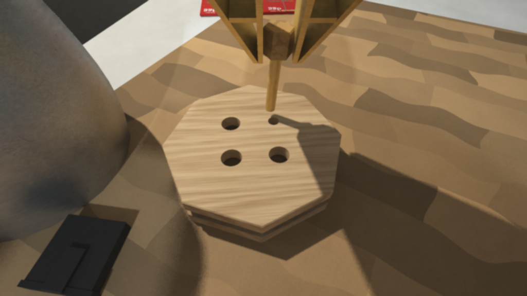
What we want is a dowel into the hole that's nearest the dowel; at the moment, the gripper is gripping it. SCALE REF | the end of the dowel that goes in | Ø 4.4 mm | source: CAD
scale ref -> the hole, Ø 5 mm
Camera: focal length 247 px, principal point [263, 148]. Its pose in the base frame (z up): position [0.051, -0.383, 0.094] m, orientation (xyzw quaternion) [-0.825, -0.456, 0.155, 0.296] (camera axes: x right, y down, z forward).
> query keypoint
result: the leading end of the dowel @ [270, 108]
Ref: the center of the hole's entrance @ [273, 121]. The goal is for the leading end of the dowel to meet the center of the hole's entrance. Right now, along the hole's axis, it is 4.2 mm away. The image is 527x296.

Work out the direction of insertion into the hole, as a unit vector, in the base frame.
[0.00, 0.00, -1.00]
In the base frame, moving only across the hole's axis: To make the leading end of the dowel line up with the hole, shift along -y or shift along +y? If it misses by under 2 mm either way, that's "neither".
neither
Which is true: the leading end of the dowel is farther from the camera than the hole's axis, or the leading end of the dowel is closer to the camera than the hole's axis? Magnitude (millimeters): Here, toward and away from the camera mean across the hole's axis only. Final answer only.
3.6 mm farther
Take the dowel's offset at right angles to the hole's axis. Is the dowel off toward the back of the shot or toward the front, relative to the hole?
Toward the back
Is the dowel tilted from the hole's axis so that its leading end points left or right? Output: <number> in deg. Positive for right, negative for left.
-3
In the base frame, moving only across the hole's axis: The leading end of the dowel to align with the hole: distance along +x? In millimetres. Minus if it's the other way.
4.0
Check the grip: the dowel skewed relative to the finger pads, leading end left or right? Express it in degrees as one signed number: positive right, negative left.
-4
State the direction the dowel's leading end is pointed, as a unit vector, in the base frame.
[-0.03, -0.05, -1.00]
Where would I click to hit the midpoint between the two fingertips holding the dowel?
[277, 50]
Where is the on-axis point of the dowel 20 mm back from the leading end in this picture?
[274, 69]
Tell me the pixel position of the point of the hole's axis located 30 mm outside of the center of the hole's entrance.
[277, 61]
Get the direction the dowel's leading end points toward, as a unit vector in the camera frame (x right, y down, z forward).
[-0.07, 0.63, 0.78]
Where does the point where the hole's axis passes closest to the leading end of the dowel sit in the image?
[273, 114]
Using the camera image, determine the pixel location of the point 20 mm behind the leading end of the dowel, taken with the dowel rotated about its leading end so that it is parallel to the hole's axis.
[271, 69]
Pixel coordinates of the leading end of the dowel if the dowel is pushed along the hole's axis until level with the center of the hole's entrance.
[269, 115]
